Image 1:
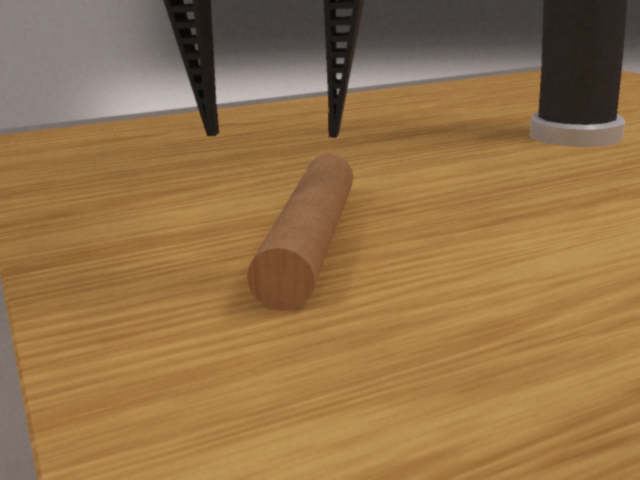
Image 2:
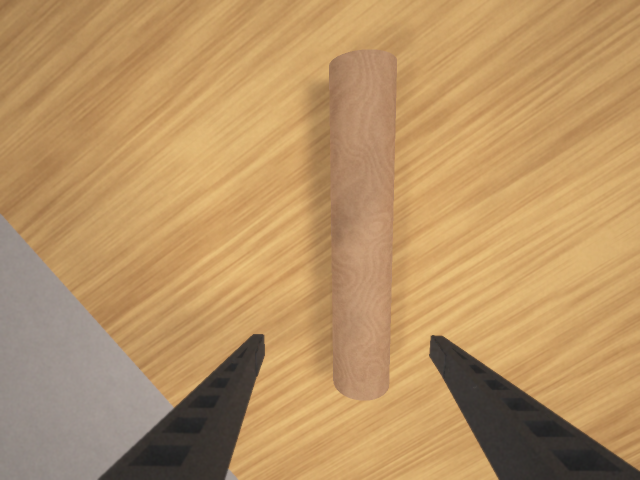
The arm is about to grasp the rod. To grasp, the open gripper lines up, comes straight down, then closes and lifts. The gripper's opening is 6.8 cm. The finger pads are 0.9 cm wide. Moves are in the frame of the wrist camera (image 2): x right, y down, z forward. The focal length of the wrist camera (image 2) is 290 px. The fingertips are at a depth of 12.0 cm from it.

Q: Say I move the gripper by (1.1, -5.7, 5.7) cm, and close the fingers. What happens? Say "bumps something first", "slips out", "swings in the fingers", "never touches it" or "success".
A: success

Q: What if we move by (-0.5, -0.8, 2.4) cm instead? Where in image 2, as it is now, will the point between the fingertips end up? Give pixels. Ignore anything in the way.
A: (331, 311)

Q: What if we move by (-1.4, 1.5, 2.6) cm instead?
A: (313, 355)

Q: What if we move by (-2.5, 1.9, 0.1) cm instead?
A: (285, 391)

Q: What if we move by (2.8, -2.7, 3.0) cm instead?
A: (395, 272)
